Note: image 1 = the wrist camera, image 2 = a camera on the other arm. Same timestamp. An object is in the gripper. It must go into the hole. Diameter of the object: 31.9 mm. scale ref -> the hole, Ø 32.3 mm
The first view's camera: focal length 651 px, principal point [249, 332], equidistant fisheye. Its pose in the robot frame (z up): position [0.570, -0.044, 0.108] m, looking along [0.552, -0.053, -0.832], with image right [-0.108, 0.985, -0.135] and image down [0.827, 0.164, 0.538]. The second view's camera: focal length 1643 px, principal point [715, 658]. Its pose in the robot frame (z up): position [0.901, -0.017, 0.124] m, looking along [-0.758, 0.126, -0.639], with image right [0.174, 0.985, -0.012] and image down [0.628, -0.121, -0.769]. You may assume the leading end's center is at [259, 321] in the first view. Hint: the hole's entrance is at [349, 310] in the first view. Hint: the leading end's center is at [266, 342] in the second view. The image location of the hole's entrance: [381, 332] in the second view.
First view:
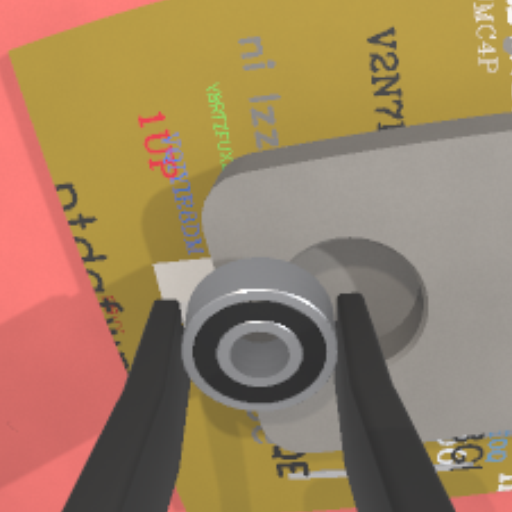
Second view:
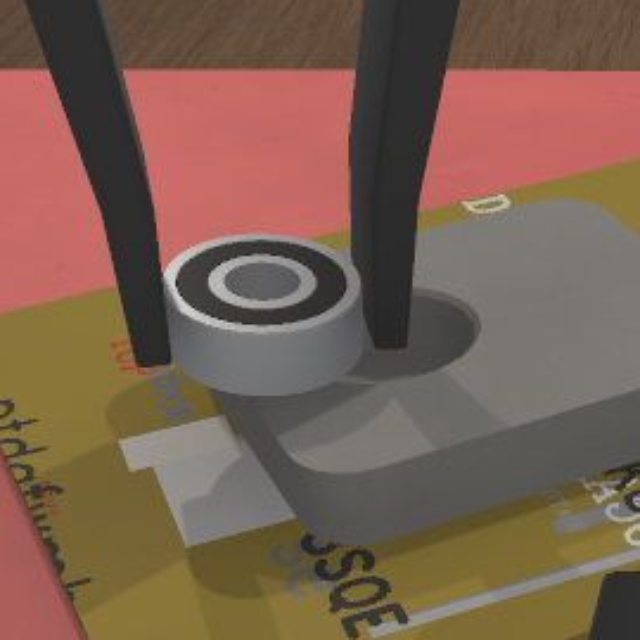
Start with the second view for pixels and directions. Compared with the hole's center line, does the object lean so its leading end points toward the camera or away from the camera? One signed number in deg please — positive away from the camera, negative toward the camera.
+5

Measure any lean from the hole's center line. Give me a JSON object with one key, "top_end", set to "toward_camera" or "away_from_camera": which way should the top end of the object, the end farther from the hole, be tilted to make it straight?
{"top_end": "away_from_camera"}

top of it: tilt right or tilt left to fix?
left

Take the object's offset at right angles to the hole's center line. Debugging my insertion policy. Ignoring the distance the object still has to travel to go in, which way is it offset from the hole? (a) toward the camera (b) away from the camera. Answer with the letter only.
a

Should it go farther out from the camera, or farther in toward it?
Farther out from the camera, 3.0 mm.
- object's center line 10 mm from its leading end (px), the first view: [259, 350]
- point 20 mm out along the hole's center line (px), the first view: [348, 364]
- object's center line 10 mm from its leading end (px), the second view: [263, 290]
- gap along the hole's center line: 2.7 mm
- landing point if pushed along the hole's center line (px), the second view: [269, 356]
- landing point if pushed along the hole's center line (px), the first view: [261, 314]

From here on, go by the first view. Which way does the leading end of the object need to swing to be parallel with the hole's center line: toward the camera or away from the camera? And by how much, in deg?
away, 4 degrees

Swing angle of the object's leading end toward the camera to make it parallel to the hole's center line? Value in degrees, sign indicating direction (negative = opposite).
-4
